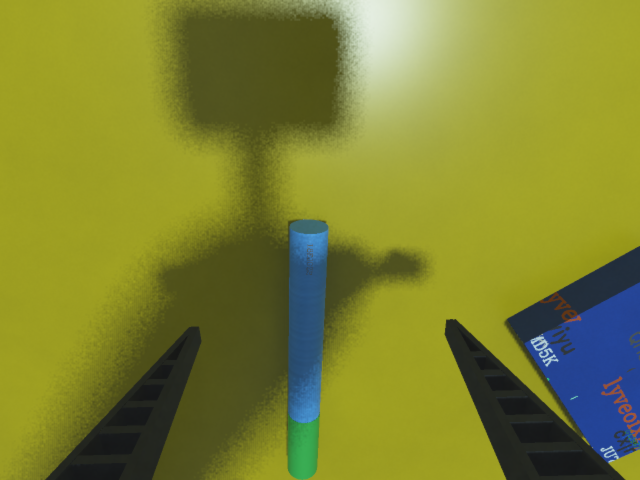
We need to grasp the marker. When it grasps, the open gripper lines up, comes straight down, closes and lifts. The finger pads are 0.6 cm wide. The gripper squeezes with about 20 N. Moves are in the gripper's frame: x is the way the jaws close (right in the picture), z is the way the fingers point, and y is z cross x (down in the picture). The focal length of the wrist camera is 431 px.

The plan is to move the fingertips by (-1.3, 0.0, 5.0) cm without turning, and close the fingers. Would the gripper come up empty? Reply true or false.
true

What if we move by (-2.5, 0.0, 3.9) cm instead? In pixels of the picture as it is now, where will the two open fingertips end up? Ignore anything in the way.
(160, 275) and (353, 269)

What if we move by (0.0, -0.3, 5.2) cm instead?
(230, 250) and (410, 245)
